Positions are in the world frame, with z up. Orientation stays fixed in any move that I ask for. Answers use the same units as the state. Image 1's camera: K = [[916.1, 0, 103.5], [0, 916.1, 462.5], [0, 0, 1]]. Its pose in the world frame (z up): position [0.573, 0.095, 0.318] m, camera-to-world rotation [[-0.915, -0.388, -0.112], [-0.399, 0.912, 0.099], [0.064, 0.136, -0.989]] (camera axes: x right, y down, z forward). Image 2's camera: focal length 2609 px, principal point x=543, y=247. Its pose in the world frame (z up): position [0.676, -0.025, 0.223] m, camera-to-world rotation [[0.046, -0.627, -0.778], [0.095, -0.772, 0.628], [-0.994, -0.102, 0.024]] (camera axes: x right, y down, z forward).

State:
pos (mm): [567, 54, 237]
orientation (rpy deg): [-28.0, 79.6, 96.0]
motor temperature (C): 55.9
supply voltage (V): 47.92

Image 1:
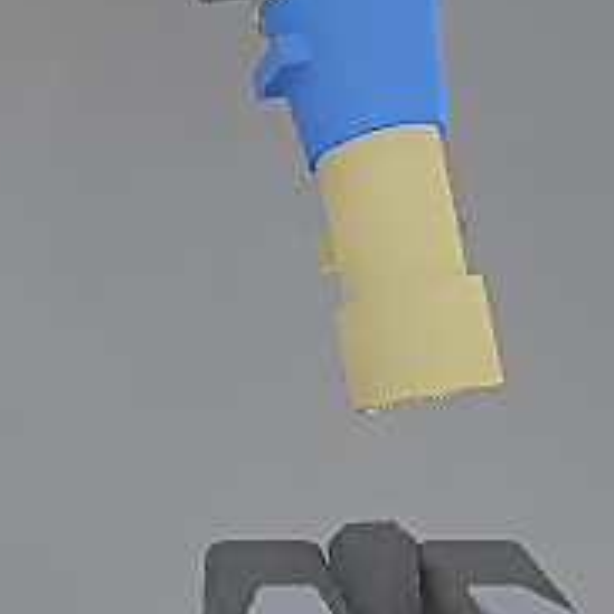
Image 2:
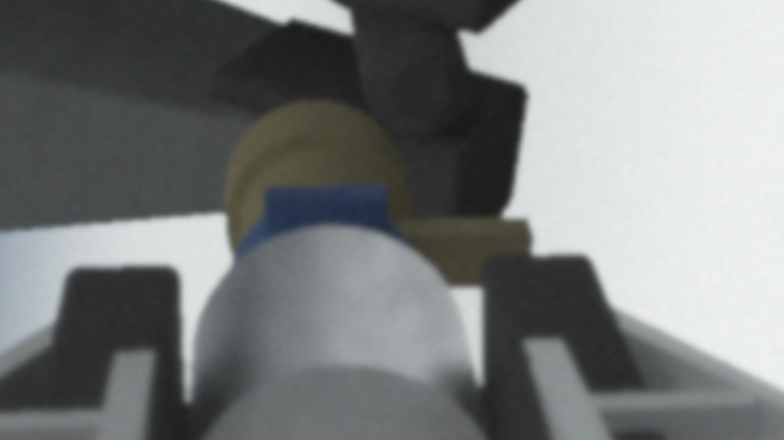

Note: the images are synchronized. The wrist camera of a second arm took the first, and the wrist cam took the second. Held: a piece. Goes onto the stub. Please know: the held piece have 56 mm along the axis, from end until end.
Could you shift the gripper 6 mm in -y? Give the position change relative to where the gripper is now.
[0, -6, 0]

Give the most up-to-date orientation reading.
[-28.0, 79.6, 96.0]

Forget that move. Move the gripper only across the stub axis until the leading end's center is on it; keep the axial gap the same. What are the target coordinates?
[569, 57, 229]
